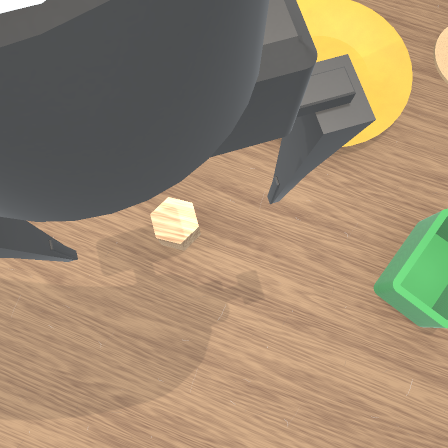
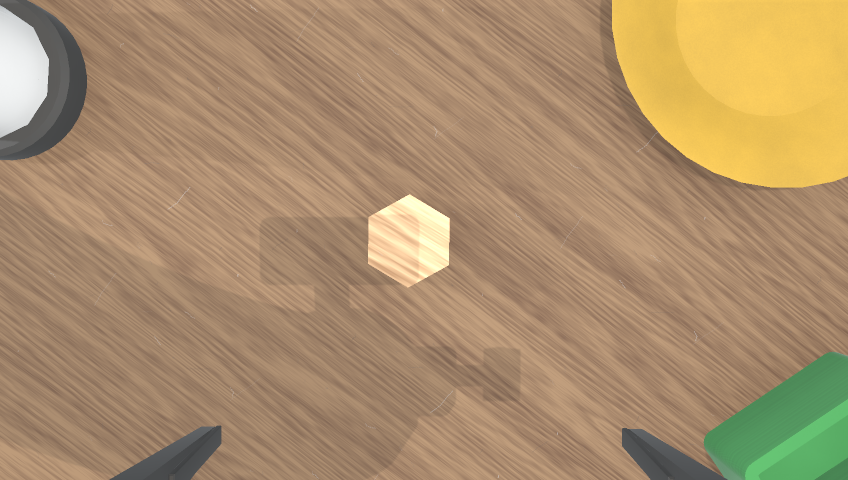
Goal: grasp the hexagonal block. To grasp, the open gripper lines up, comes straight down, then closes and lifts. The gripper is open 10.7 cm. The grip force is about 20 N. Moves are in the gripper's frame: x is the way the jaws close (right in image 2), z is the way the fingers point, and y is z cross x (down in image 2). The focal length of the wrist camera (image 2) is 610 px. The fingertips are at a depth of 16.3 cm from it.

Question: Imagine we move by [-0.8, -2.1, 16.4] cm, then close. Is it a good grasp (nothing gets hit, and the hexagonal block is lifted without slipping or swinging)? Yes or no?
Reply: No
